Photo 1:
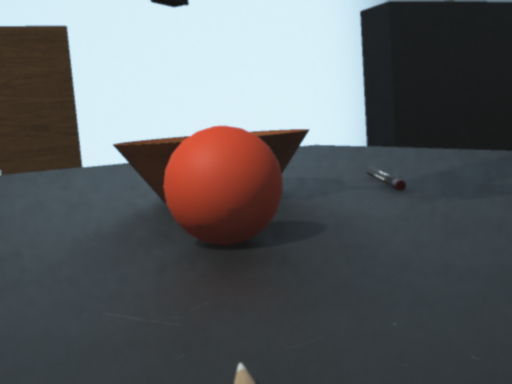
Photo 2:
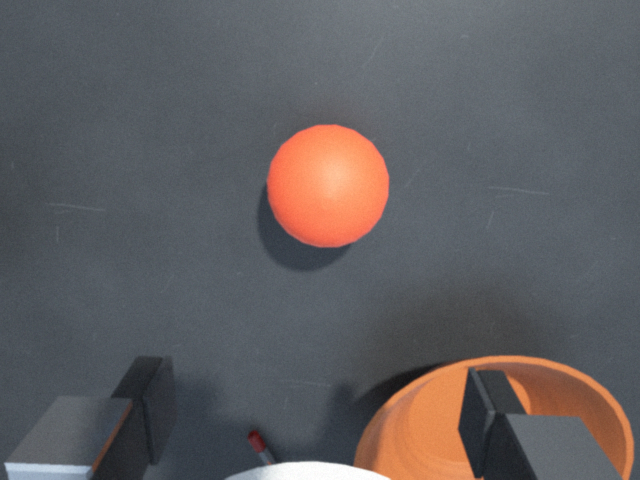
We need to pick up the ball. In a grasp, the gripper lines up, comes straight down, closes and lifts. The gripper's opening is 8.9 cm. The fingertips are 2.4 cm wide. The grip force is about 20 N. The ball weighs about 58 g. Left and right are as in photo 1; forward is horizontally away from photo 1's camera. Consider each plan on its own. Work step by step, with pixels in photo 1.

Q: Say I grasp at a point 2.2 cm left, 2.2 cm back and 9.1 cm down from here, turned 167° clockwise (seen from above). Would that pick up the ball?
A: Open fingertips: (136, 174) and (304, 165)
Their height above the table: 3.5 cm
Way in: clear.
The fingers overlap it by 2.2 cm from their tips.
Width at the pads: 5.4 cm
Once gripped, the pads press on it about 15° from head-on.
Weight: about 58 g
Center of mass: (223, 185), 1.3 cm horizontally from the middle of where it's gripped
The pads can hold that.
Answer: Yes

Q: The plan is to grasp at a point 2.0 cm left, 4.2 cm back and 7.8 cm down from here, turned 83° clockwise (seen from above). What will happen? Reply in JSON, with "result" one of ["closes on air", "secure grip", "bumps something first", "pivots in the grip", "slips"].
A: Open fingertips: (172, 154) and (249, 140)
Their height above the table: 4.8 cm
Way in: clear.
The fingers overlap it by 0.9 cm from their tips.
They meet a corner or a slope.
That's too steep for friction to hold.
Answer: {"result": "slips"}

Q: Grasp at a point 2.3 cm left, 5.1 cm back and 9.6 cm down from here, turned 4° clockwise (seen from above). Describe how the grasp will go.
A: Open fingertips: (138, 186) and (299, 185)
Their height above the table: 3.0 cm
Way in: clear.
The fingers overlap it by 2.7 cm from their tips.
Width at the pads: 5.5 cm
Once gripped, the pads press on it about 15° from head-on.
Weight: about 58 g
Center of mass: (223, 185), 1.5 cm horizontally from the middle of where it's gripped
The pads can hold that.
Answer: It's held firmly, and lifts cleanly.
